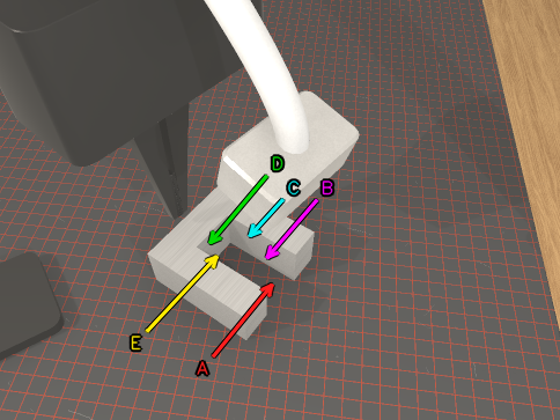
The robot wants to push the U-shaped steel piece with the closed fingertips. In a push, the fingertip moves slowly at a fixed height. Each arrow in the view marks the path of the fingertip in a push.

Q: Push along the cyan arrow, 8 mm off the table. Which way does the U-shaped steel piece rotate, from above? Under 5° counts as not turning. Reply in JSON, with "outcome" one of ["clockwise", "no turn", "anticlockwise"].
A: {"outcome": "no turn"}
